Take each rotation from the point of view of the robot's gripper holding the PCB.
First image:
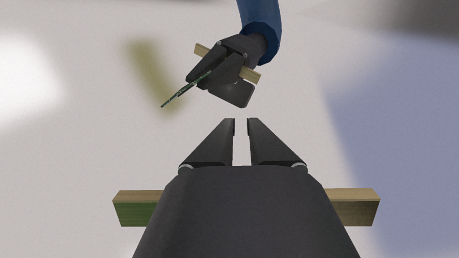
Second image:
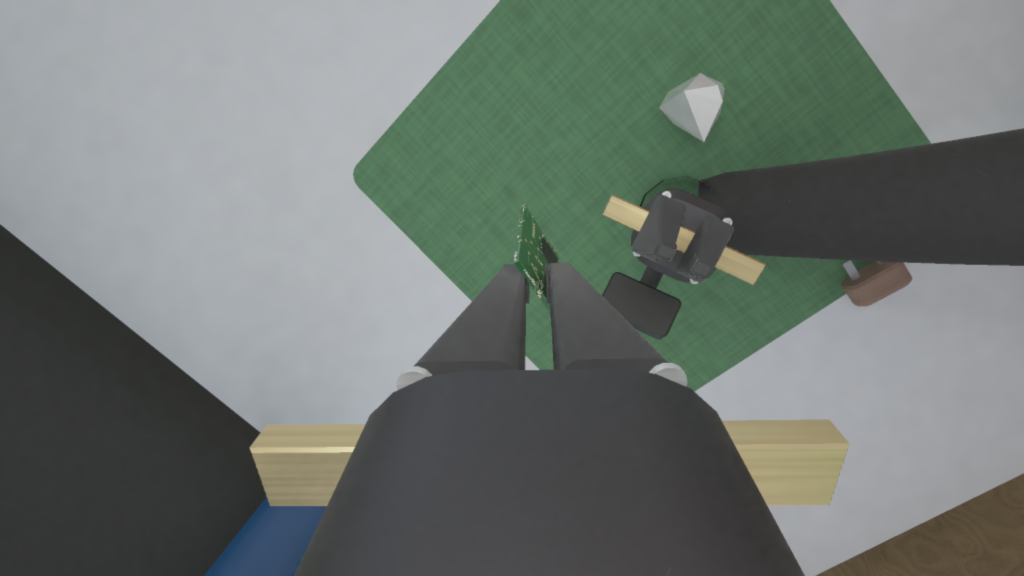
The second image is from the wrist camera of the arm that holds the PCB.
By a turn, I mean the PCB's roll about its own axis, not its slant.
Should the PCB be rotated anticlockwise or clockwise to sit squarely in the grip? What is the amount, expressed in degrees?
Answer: 31° clockwise
